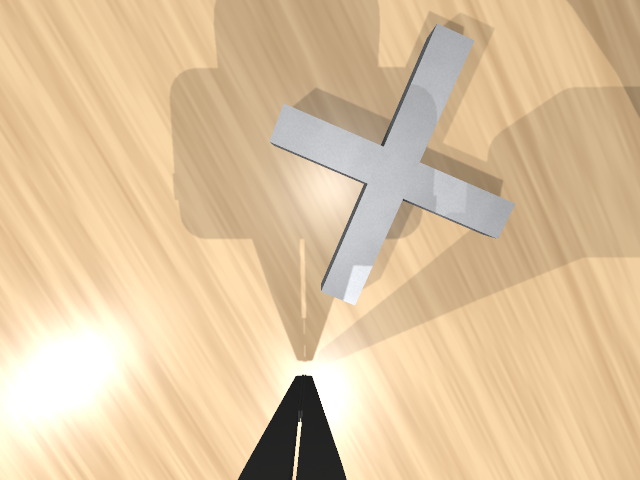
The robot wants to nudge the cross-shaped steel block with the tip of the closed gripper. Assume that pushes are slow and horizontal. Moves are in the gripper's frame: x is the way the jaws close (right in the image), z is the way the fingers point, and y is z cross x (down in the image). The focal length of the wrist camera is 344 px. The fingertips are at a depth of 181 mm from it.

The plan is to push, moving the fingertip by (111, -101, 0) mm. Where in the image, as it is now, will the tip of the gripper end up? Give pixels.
(533, 184)

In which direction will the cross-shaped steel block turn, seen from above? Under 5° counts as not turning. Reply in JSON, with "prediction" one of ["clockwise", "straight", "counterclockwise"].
{"prediction": "counterclockwise"}

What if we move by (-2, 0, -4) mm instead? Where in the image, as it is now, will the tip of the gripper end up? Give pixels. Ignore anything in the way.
(299, 383)
